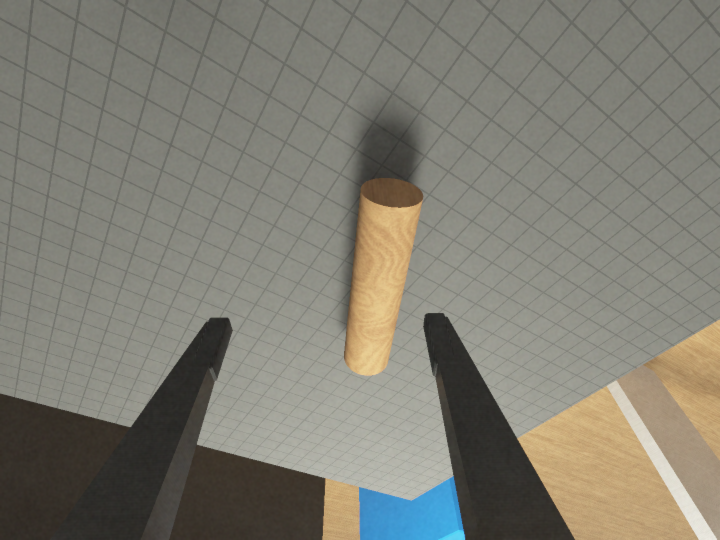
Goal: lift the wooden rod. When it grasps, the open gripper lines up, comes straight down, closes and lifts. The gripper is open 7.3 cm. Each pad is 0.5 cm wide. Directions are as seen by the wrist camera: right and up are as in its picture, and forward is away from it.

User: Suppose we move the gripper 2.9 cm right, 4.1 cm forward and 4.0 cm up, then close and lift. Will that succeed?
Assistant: No.

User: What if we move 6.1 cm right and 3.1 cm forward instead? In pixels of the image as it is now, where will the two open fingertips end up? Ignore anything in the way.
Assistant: (387, 314) and (546, 311)

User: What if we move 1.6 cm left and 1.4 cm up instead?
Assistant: (189, 287) and (381, 284)
